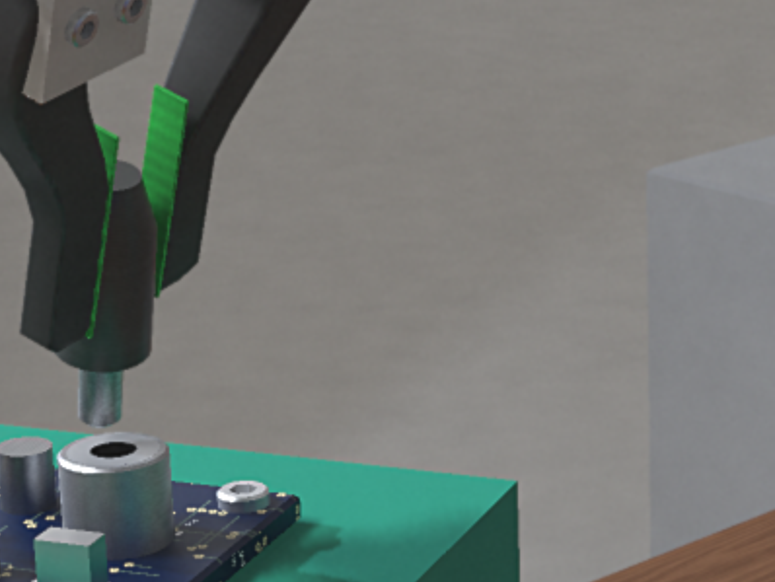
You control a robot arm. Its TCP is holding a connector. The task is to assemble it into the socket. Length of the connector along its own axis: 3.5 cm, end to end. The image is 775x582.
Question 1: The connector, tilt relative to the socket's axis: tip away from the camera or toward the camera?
Away
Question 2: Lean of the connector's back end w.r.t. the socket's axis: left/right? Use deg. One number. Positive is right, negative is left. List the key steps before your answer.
Tip at (99, 419)
20 mm back along its center line: (104, 284)
If it were straight, that would be at (88, 268)
The difference has a component of 14.7 px right
At about 8.22 px/mm, that's 14.7 / 8.22 = 1.8 mm
Its back end leans asin(1.8 / 20) = 5° that way, so its tip points left
Answer: 5
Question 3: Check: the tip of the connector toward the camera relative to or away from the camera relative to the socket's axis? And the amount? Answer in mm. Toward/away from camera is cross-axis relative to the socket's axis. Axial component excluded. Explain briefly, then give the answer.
Tip at (99, 419), socket at (113, 450)
Gap along the axis ≈ 2.7 mm
Pushed straight in, it lands at (100, 440)
Its miss has a component of 11.1 px away from the camera
Scale that way ≈ 2.7 px/mm
Offset = 11.1 / 2.7 = 4.1 mm
Answer: Away, 4.1 mm
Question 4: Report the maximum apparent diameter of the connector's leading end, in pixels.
31 px
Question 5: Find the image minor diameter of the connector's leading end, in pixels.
17 px
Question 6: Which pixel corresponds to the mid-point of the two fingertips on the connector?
(109, 309)
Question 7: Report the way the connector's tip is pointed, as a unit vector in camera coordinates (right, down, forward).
[-0.13, 0.85, 0.51]
